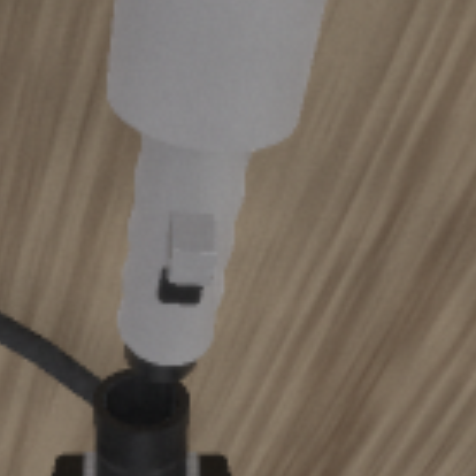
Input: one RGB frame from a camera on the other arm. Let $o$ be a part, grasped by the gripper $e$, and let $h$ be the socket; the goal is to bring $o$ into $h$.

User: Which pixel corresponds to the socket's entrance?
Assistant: (141, 399)
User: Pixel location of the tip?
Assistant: (160, 357)
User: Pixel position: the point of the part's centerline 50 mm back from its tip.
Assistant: (214, 30)
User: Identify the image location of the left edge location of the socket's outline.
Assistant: (105, 398)
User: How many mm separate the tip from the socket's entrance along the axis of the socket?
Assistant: 7.7 mm
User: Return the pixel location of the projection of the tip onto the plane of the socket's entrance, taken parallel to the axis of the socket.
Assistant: (159, 398)
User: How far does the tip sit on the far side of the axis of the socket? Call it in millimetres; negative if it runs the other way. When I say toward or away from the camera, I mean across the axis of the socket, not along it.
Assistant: 0.2
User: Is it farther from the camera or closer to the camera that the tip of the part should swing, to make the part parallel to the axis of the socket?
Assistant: Closer
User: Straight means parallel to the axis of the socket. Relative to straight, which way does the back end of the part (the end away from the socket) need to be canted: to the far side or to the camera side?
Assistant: Far side
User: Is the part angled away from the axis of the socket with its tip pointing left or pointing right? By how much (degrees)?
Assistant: Left, 6 degrees
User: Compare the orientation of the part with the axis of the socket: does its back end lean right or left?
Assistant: Right
